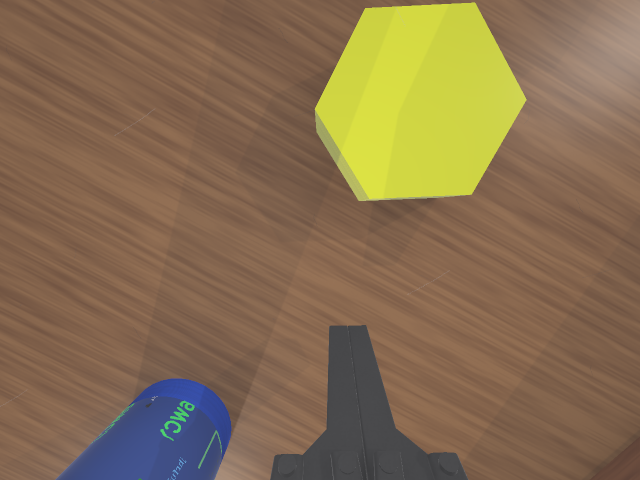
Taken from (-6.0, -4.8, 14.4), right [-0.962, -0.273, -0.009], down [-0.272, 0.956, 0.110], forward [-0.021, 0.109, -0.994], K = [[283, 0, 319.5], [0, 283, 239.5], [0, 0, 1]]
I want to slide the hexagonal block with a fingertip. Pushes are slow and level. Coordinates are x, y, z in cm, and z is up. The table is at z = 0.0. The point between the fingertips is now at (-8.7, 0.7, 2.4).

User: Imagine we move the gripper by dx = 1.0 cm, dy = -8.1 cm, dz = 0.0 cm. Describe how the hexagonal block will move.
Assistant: It slides, and turns clockwise by about 5° (seen from above).

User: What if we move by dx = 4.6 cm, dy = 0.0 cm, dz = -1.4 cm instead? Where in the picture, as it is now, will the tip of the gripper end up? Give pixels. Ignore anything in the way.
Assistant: (255, 305)

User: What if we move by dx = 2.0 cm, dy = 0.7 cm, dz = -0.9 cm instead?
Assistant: (302, 336)
